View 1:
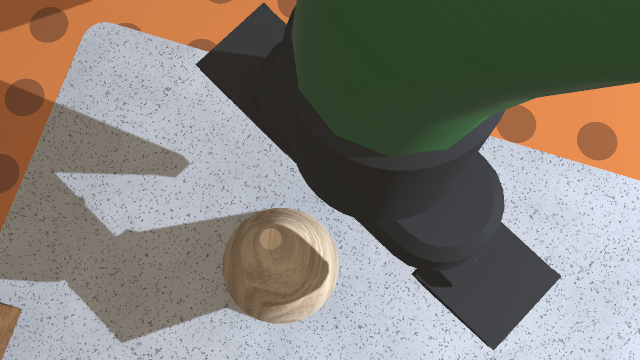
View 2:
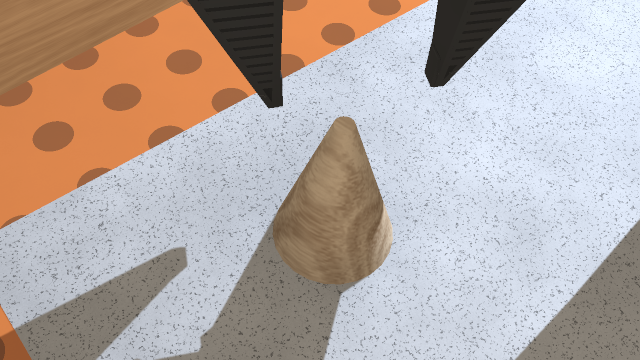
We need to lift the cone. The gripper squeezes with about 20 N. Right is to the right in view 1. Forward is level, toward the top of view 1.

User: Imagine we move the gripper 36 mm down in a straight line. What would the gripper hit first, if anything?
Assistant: Nothing
